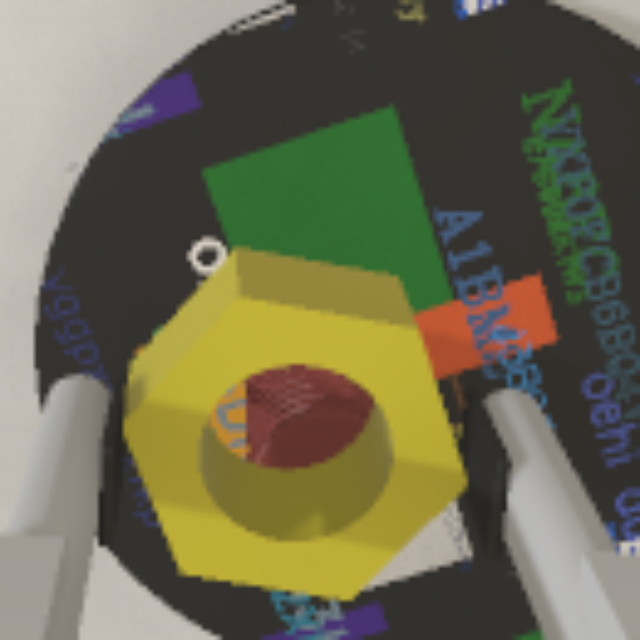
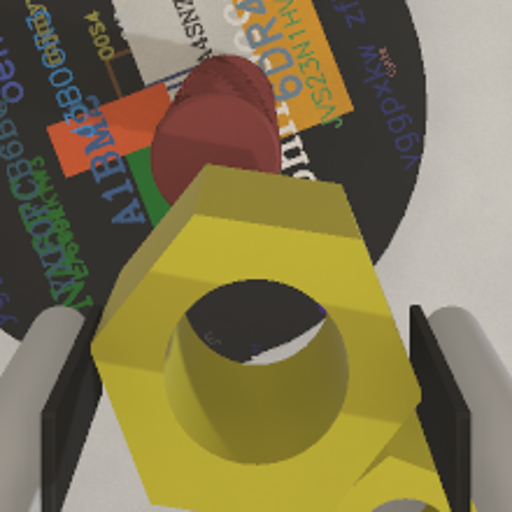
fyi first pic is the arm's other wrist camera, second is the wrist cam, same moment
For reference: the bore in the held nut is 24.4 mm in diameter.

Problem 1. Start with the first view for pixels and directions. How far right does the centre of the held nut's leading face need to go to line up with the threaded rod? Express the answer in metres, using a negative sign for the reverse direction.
+0.0036
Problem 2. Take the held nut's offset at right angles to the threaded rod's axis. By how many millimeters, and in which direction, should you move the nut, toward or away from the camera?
19.6 mm away from the camera
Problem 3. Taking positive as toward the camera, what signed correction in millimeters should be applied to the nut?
-19.6 mm
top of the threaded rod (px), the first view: (328, 484)
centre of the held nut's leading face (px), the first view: (288, 390)
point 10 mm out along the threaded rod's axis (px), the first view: (333, 516)
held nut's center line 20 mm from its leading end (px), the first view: (296, 453)
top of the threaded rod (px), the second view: (214, 159)
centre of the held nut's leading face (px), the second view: (256, 289)
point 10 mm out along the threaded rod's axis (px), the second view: (210, 180)
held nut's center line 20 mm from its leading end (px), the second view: (256, 369)
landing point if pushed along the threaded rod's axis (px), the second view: (256, 265)
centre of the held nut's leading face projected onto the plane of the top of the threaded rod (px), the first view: (285, 367)
